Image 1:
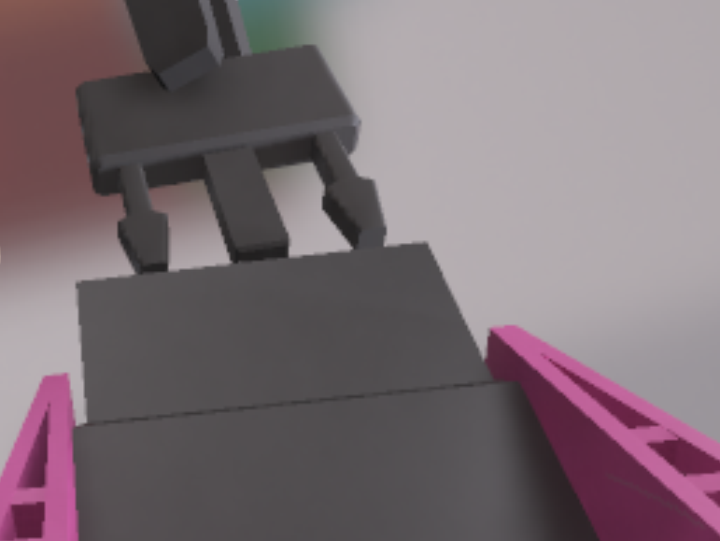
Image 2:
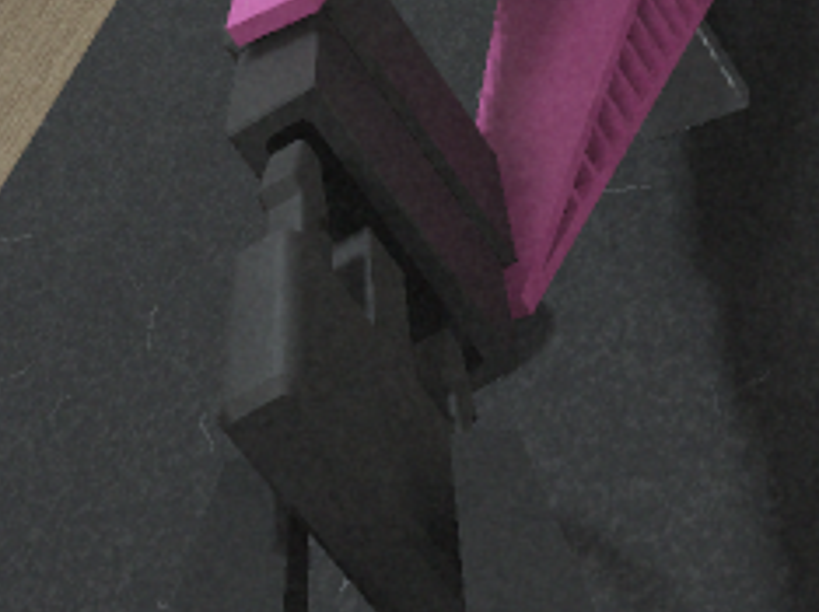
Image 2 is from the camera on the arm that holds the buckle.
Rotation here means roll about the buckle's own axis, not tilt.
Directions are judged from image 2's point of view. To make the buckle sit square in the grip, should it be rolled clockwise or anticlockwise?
clockwise
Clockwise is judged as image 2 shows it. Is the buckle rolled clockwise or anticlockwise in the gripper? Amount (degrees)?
anticlockwise, 26 degrees
